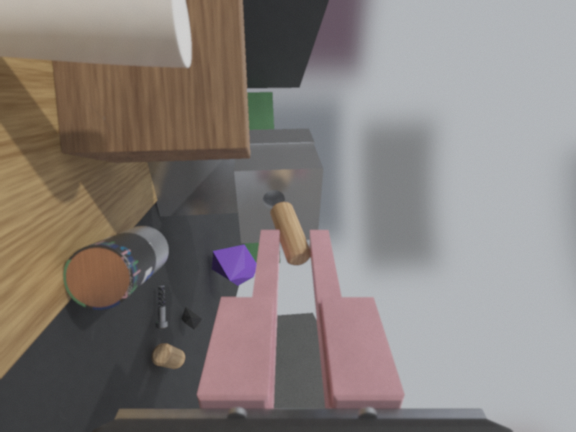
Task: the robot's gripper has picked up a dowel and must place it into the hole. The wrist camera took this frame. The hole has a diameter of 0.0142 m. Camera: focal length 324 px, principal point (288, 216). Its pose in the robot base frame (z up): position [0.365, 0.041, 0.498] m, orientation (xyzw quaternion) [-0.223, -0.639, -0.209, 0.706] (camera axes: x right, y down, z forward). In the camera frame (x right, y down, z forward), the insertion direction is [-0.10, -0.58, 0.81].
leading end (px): (280, 208)
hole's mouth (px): (273, 199)
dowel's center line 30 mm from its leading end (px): (295, 247)
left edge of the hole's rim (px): (262, 201)
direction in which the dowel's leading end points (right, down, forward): [-0.28, -0.70, 0.65]
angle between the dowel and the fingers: 23.4°
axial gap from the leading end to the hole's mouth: 14.7 mm
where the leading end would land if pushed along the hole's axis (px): (278, 195)
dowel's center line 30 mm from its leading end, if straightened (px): (285, 241)

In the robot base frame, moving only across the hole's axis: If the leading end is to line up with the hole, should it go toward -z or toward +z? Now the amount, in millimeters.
-z, 3.2 mm

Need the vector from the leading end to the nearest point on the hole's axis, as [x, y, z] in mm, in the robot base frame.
[0.0, 2.8, -3.2]

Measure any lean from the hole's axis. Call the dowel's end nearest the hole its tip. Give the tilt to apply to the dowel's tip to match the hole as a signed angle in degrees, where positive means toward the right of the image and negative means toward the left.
+9.8°

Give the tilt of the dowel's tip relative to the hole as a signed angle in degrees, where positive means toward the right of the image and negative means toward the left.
-9.8°

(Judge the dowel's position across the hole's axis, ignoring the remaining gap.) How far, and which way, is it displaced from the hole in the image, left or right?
3.5 mm right

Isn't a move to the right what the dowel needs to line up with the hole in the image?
No

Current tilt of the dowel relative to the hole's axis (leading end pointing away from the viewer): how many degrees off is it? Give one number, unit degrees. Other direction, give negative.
-12.1

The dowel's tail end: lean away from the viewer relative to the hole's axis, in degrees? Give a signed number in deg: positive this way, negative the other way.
12.1

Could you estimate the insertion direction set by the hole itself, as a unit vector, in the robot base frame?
[-1.00, 0.00, 0.00]

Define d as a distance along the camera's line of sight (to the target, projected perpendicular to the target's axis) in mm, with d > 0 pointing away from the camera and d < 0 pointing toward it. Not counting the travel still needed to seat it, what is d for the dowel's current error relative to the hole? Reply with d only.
-2.5

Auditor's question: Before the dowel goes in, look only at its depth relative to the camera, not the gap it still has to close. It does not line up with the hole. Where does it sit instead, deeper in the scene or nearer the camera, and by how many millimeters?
Nearer the camera, 2.5 mm
